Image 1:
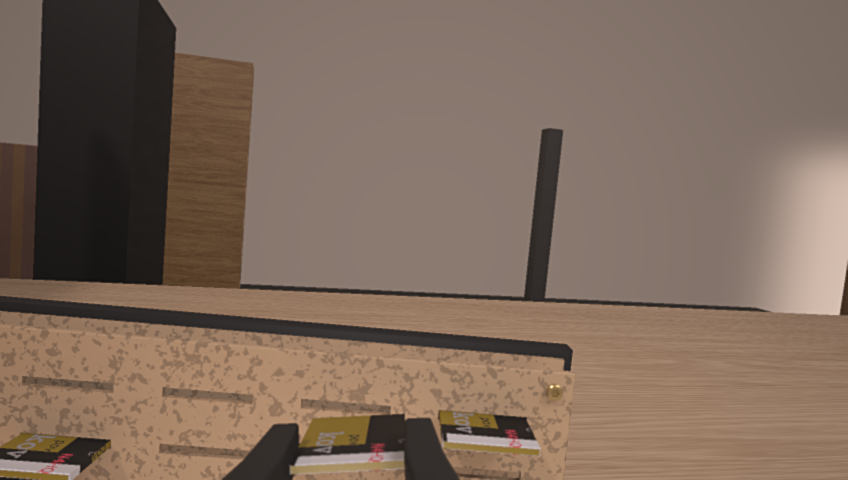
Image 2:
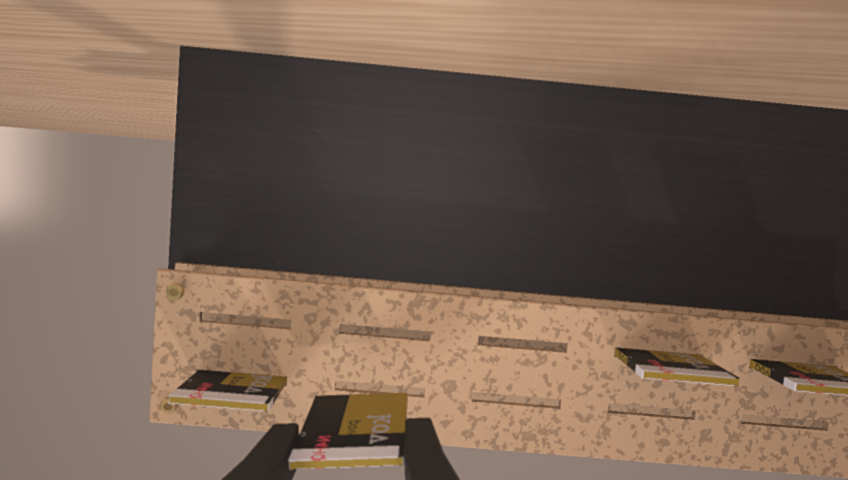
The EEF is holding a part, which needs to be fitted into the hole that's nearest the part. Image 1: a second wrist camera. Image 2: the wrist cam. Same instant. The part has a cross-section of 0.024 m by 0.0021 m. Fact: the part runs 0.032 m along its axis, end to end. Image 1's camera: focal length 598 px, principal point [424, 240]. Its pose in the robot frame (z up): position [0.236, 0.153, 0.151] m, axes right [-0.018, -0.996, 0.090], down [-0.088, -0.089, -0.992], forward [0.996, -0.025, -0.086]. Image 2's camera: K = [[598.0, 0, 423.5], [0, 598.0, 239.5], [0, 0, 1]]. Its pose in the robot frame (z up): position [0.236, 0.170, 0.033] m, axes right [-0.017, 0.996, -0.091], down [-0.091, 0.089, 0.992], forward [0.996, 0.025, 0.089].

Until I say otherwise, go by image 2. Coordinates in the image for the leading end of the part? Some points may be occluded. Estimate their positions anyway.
[361, 397]
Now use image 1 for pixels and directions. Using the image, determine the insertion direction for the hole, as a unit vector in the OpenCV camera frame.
[-0.02, -0.09, 1.00]
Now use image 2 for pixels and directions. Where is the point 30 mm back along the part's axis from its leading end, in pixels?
[347, 458]
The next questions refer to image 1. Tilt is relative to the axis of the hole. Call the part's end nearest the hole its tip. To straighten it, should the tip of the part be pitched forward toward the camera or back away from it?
The tip should be pitched forward toward the camera.
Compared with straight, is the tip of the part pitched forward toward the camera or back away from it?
The tip is pitched back away from the camera.
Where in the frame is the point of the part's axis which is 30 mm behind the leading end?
[348, 463]
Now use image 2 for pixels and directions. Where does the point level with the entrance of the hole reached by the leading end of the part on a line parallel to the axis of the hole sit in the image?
[364, 387]
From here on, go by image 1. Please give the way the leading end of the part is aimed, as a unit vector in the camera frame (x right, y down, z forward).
[-0.03, -0.01, 1.00]
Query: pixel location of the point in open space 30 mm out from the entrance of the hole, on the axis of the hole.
[330, 456]
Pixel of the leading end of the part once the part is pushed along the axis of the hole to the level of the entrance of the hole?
[361, 408]
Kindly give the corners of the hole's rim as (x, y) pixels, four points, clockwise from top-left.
[301, 398], [391, 406], [390, 415], [300, 408]
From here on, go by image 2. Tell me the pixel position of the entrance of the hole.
[379, 389]
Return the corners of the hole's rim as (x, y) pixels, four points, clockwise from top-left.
[335, 380], [425, 388], [424, 397], [334, 390]
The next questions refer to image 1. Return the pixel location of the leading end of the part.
[359, 419]
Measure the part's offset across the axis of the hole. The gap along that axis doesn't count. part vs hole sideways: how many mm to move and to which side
4.3 mm, left
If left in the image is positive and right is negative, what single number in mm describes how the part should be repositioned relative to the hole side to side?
+4.3 mm
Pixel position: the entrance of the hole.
[345, 407]
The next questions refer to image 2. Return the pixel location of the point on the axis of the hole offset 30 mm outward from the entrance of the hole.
[372, 434]
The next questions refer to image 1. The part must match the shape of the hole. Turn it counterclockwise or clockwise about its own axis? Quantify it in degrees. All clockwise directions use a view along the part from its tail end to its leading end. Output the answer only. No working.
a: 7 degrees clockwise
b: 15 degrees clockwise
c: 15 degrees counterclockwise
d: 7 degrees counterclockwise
a
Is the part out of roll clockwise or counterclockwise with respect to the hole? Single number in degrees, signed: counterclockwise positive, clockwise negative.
7
